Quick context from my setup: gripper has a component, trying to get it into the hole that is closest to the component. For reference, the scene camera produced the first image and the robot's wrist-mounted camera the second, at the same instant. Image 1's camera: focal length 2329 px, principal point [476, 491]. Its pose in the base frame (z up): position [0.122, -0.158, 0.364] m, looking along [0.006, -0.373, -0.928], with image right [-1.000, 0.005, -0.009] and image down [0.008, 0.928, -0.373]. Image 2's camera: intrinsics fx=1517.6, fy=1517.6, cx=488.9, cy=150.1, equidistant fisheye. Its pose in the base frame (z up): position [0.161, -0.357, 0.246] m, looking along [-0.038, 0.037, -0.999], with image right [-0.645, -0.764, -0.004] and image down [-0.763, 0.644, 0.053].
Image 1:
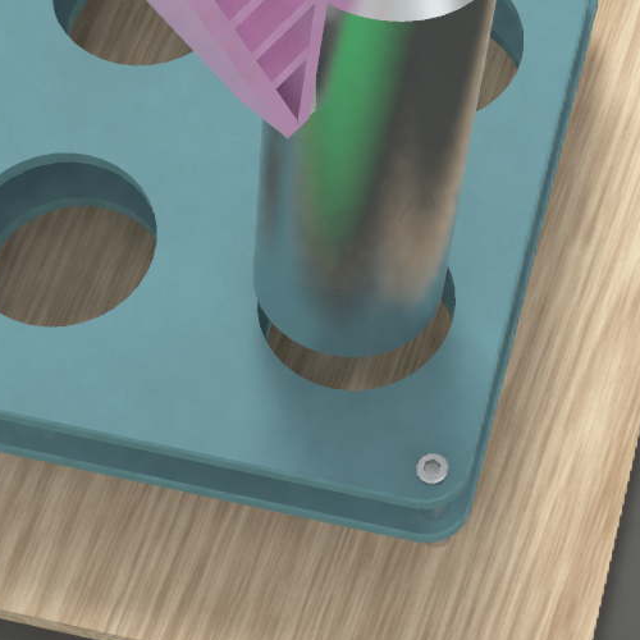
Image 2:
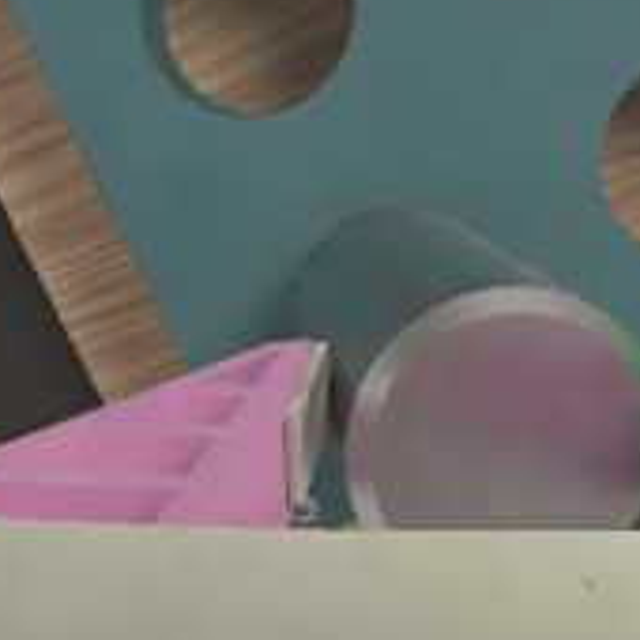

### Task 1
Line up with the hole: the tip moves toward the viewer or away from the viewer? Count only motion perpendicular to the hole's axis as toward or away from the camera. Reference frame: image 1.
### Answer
toward
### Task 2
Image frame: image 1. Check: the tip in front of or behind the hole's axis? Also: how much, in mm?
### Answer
0.9 mm behind
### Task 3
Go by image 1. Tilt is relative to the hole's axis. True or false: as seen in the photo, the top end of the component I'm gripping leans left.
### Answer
False
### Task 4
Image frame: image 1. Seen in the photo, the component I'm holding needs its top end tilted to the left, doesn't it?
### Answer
Yes
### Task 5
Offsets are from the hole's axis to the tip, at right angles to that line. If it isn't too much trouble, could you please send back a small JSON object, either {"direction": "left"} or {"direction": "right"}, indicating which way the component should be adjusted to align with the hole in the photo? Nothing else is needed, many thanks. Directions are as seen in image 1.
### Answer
{"direction": "right"}
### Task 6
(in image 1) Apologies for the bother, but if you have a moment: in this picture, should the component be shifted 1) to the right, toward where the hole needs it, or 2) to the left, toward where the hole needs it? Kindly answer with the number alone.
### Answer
1
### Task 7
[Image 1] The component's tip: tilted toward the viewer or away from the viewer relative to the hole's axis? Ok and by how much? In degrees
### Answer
7 degrees toward
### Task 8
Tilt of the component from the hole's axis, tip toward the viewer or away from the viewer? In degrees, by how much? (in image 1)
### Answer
7 degrees toward
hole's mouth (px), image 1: [356, 299]
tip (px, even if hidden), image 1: [347, 284]
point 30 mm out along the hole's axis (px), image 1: [344, 208]
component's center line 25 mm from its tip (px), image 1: [359, 187]
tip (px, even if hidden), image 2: [398, 311]
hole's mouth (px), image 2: [401, 316]
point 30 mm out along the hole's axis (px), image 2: [386, 355]
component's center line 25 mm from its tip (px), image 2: [424, 343]
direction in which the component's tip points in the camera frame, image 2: [-0.19, -0.06, 0.98]
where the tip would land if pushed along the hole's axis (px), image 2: [400, 307]
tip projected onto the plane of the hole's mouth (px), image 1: [349, 295]
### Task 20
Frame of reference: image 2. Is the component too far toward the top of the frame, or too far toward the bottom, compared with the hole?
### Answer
Too far toward the top
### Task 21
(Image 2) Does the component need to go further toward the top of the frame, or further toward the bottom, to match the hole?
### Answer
Further toward the bottom
